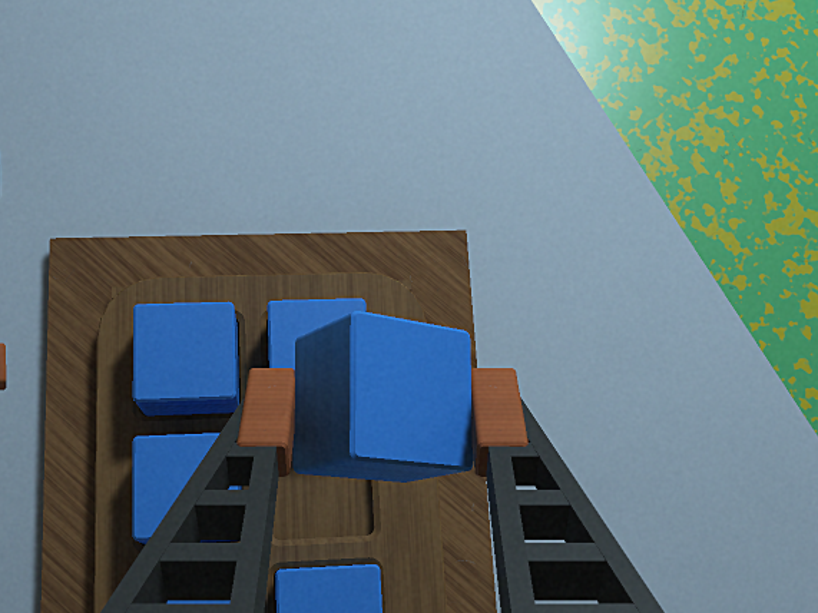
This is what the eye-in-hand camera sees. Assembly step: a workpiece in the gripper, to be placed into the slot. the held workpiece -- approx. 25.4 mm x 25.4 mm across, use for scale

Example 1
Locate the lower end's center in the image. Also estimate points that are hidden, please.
[352, 410]
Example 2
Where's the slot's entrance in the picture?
[321, 486]
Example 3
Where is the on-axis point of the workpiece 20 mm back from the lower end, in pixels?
[413, 391]
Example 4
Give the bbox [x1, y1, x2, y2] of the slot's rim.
[269, 433, 375, 540]
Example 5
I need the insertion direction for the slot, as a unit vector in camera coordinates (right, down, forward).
[-0.09, 0.24, 0.97]
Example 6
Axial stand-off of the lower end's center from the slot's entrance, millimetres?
Can't tell exactly when looking along the axis: about 74 to 102 mm. A side view would settle it.
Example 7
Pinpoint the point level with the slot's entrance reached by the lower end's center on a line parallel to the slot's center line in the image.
[332, 466]
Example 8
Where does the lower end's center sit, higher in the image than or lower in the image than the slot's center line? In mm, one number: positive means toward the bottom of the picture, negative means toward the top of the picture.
-5
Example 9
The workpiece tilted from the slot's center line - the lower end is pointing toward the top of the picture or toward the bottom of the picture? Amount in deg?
Down, 1 degree
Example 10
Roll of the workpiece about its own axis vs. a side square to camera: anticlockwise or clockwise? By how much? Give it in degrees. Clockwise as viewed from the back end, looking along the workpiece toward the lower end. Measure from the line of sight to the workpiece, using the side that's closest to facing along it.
Clockwise, 20 degrees
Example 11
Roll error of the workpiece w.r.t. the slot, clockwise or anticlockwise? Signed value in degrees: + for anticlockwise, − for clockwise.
-3
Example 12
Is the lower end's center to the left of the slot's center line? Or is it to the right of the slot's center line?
Right
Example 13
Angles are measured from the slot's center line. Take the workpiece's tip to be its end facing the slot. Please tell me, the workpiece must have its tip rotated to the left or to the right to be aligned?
To the right.
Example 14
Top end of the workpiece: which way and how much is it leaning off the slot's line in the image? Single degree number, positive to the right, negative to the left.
28°
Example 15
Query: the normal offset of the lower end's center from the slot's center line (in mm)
6 mm
